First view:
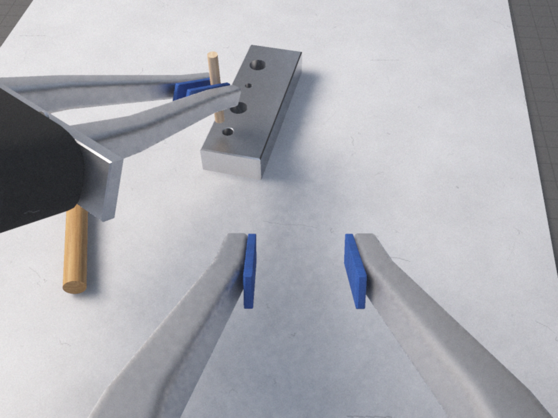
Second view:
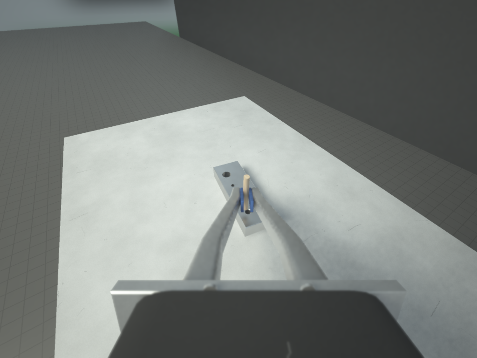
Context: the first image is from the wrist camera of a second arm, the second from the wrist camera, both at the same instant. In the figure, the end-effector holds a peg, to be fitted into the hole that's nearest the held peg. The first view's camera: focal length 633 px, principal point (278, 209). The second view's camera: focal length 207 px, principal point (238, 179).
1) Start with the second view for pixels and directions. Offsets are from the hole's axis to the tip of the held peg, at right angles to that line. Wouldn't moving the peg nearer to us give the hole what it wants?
No
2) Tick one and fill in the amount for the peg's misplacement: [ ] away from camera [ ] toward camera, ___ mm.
Toward camera, 2.4 mm
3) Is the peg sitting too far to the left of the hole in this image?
Yes
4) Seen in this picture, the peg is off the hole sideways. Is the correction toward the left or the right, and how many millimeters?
Toward the right, 2.8 mm
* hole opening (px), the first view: (227, 131)
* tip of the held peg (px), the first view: (219, 120)
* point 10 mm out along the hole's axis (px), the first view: (226, 117)
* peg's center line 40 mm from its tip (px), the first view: (212, 58)
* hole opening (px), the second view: (247, 211)
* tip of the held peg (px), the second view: (245, 208)
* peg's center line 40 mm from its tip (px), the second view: (246, 178)
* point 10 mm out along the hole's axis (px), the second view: (248, 205)
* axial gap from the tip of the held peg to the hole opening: 8.3 mm
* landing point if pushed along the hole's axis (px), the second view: (245, 213)
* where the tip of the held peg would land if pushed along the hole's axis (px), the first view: (221, 131)
